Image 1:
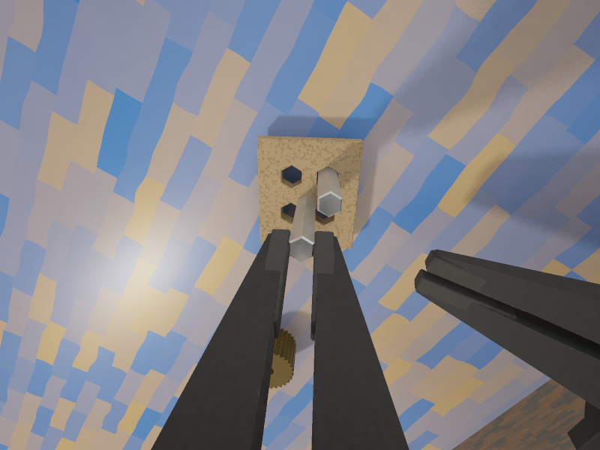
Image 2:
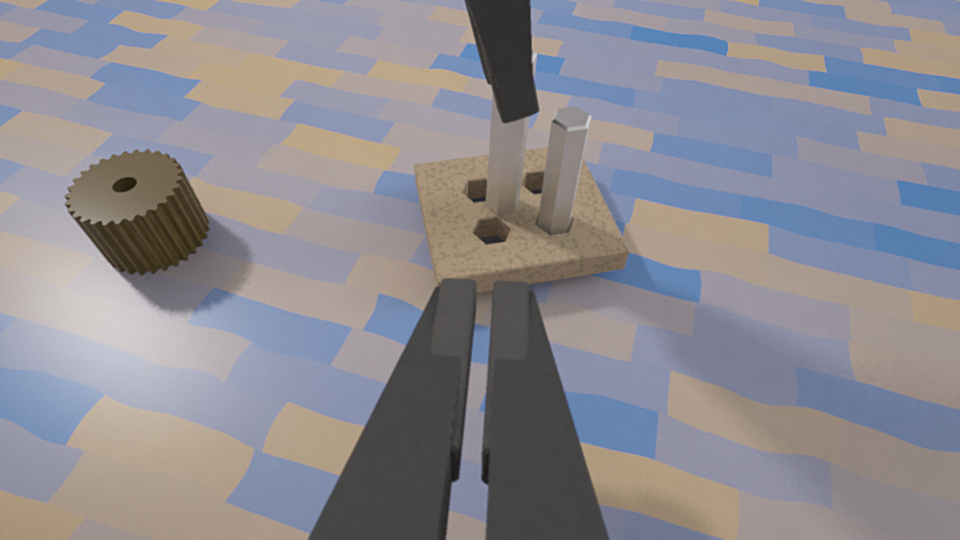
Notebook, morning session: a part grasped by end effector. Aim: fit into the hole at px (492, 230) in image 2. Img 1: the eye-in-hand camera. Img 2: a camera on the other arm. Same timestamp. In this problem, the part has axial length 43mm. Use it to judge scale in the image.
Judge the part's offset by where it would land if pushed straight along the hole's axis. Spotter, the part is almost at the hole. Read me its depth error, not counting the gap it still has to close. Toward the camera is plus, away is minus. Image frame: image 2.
-9 mm
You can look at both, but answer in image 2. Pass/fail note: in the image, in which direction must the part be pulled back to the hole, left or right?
Left
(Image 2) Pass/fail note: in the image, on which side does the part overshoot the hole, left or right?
Right
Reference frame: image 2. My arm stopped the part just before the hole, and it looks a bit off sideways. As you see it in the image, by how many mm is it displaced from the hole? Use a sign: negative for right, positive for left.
-2 mm
